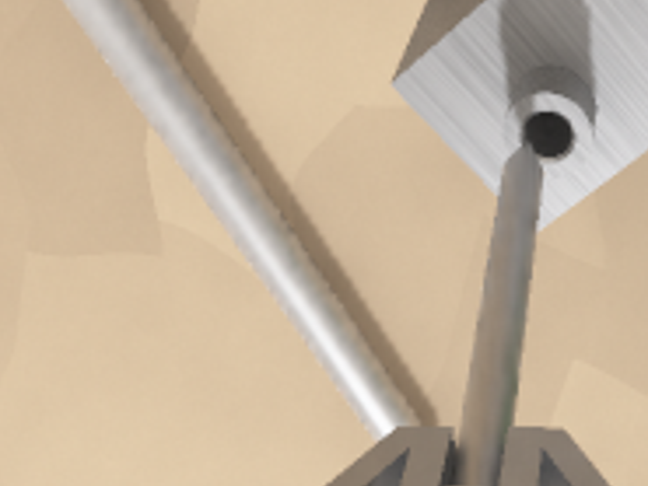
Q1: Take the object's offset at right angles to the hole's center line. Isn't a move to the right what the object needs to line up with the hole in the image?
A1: Yes

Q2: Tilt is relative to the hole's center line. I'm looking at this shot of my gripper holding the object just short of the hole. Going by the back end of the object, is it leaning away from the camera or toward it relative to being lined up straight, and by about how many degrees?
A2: Away from the camera, 2°

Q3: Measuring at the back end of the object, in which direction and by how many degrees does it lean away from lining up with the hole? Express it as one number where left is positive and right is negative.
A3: -2°

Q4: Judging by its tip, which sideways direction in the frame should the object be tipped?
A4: Right

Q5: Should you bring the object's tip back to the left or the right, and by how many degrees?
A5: The right, 2°

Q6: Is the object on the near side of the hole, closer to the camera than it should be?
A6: No

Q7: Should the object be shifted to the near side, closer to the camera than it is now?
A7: Yes

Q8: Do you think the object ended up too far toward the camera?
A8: No
